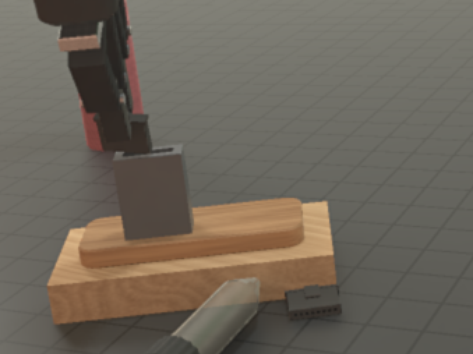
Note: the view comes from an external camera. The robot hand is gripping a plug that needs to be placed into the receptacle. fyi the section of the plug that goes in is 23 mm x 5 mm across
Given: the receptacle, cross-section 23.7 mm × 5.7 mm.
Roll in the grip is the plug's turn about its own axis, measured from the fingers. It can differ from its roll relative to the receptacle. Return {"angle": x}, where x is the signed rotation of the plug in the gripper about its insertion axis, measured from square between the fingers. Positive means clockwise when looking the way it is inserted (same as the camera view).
{"angle": 14}
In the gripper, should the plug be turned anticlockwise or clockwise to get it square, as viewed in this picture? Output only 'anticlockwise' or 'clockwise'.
anticlockwise
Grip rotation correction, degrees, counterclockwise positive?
+14°
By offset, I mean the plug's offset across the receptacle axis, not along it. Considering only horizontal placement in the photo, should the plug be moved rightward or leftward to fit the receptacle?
It should be moved rightward.
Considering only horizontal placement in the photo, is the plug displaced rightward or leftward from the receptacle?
It's displaced leftward.
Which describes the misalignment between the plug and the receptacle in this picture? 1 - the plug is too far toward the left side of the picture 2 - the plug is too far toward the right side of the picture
1
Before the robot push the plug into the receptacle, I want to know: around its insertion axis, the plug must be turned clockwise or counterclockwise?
Counterclockwise
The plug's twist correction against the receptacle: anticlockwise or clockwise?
The twist correction is anticlockwise.
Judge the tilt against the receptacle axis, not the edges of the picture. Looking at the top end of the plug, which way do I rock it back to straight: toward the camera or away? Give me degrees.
Away from the camera, 21°
